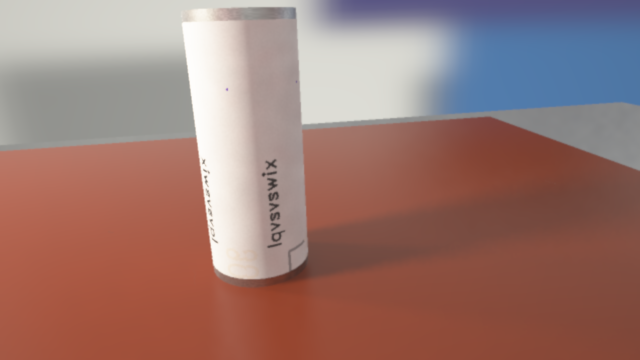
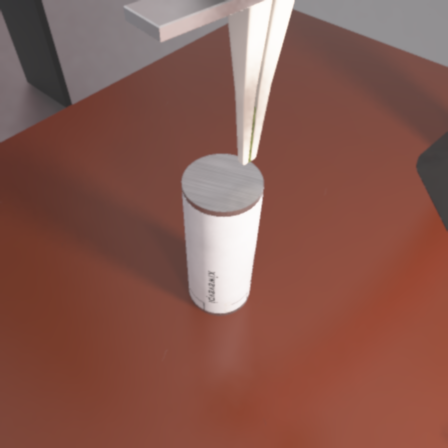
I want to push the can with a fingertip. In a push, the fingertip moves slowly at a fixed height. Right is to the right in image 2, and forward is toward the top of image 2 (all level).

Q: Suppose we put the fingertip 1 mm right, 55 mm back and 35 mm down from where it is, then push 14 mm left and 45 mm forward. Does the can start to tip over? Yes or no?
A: Yes
